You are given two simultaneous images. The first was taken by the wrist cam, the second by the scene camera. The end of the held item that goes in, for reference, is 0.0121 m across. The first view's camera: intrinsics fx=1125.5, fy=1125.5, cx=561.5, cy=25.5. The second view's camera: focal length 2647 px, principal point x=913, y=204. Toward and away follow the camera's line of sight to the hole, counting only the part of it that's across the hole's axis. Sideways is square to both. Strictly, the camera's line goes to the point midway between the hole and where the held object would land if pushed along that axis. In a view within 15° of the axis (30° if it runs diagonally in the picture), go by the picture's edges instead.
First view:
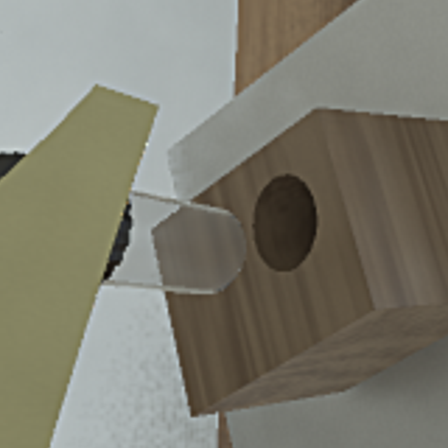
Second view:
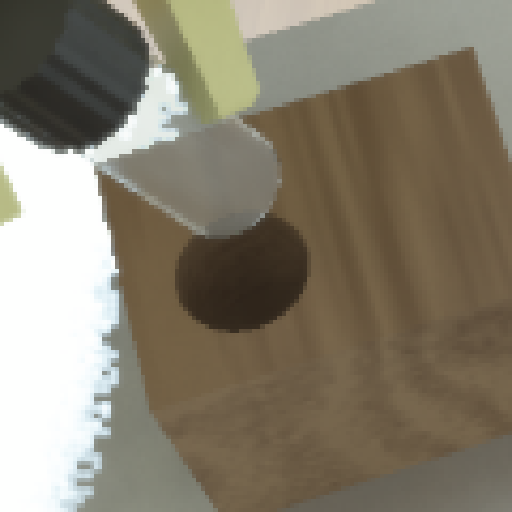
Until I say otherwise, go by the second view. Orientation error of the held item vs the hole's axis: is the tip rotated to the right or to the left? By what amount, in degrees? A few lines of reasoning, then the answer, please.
Tip at x=233, y=187
30 mm back along its center line: x=62, y=68
If it were straight, that would be at x=154, y=34
The difference has a component of 97.9 px to the left
At about 10.83 px/mm, that's 97.9 / 10.83 = 9.0 mm
Its back end leans asin(9.0 / 30) = 17° that way, so its tip points to the right
Answer: 17 degrees right

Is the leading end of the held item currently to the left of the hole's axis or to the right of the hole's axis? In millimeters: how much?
3.2 mm right

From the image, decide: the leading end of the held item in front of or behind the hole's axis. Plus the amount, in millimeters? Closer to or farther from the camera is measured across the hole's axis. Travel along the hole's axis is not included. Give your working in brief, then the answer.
The second view: tip at x=233, y=187, hole at x=242, y=271
The first view: tip at x=213, y=251, hole at x=284, y=222
Let g be the gap along the axis, d the offset away from the second view's camera, and s the offset to the right in the second view
s ≈ 3.2 mm
In the second view it looks 8.2 mm out along the axis: 0.52 g + 0.86 d - 0.01 s = 8.2
In the first view it looks 9.7 mm out along the axis: 0.76 g - 0.37 d + 0.53 s = 9.7
Solving: g = 11.7 mm, d = 2.5 mm
Answer: 2.5 mm behind
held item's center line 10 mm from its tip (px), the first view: x=168, y=244
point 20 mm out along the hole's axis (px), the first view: x=170, y=223
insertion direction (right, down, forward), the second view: [0.02, 0.48, 0.88]
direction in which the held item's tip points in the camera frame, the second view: [0.32, 0.37, 0.87]
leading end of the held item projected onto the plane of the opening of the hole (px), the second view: x=260, y=239
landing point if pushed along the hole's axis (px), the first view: x=278, y=249

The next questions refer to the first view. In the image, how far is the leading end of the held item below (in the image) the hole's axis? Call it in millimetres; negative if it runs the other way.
+3.9
